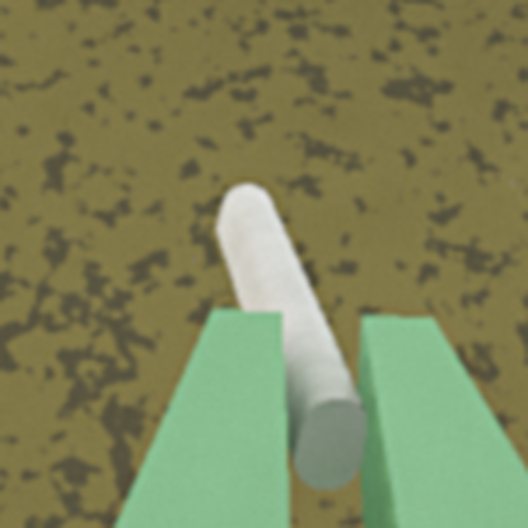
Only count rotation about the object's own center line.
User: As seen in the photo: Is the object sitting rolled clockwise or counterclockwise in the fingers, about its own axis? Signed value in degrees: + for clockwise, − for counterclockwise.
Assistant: +13
